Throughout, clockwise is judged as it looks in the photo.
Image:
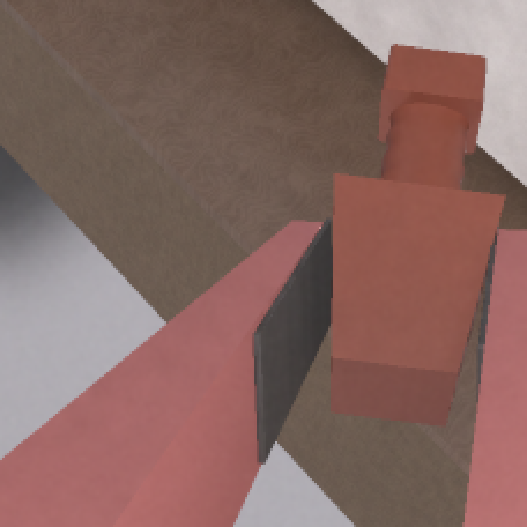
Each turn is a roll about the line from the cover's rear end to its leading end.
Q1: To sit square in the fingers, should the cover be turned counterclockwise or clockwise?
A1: Counterclockwise
